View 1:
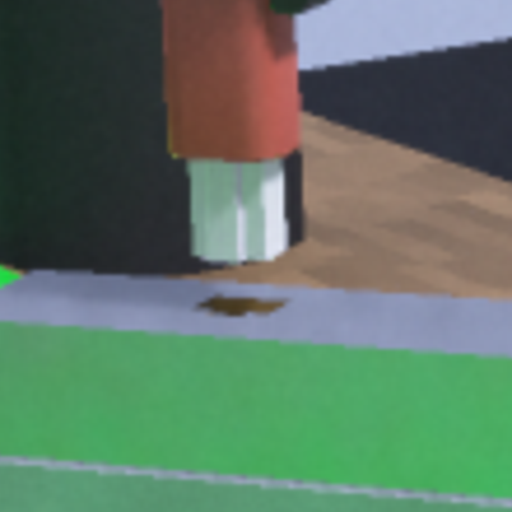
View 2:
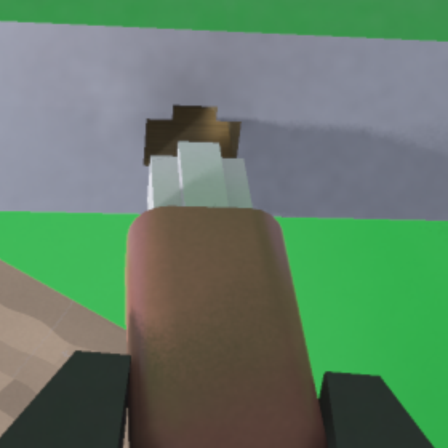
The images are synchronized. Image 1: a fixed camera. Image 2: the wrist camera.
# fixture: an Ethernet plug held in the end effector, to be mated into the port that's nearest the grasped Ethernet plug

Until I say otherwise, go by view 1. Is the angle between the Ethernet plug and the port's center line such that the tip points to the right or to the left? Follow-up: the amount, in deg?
Left, 0.2 deg

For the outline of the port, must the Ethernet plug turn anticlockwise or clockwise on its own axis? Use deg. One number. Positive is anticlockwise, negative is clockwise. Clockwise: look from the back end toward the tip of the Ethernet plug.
0.0

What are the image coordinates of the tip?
(240, 254)

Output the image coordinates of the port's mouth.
(241, 305)

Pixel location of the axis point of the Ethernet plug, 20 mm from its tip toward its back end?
(233, 116)

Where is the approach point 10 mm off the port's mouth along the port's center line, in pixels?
(238, 236)

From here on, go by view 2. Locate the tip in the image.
(195, 177)

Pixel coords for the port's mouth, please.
(191, 144)

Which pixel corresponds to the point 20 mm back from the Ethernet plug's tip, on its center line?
(206, 280)

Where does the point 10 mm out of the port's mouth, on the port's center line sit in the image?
(197, 188)

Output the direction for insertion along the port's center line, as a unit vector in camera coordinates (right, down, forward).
[-0.10, -0.55, 0.83]

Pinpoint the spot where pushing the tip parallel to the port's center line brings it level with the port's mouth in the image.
(191, 145)

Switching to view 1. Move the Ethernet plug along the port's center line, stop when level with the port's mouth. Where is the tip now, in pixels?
(242, 304)
